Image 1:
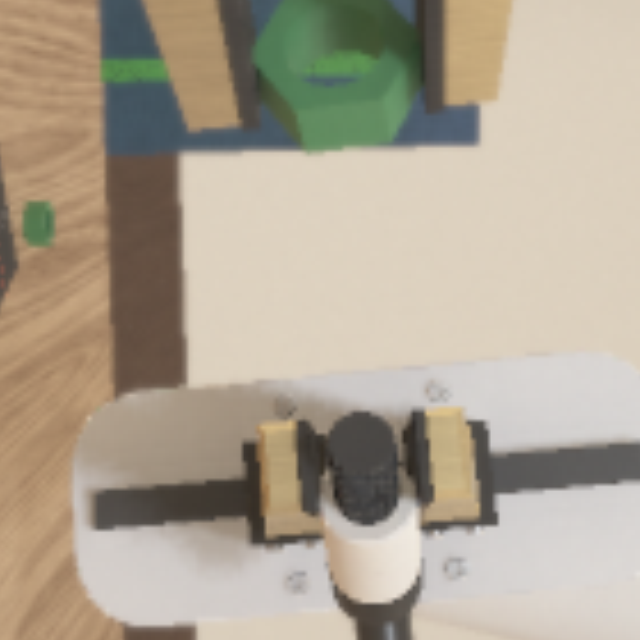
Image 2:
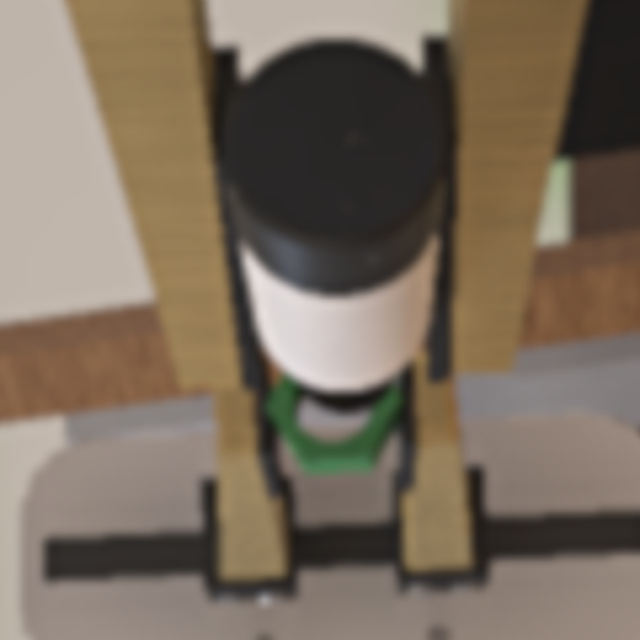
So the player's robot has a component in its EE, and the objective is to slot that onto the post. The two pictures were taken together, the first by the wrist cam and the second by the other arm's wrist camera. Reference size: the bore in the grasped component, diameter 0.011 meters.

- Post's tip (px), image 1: [361, 441]
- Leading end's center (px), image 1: [343, 91]
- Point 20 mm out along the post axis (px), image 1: [354, 376]
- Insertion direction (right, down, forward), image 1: [0.07, 0.56, 0.83]
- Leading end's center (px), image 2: [332, 400]
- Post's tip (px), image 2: [346, 369]
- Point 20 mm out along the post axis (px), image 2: [348, 419]
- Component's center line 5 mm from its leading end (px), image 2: [335, 410]
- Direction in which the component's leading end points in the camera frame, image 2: [-0.09, -0.23, -0.97]
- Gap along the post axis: 63 mm
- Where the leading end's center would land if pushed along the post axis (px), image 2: [319, 240]
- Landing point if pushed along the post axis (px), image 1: [367, 354]
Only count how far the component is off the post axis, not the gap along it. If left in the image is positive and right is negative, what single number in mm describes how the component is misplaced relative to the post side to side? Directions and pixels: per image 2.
+2 mm
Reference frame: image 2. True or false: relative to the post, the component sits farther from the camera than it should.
True
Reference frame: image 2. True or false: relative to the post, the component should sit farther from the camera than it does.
False
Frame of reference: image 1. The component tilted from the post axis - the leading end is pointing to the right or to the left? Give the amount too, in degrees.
Right, 4°
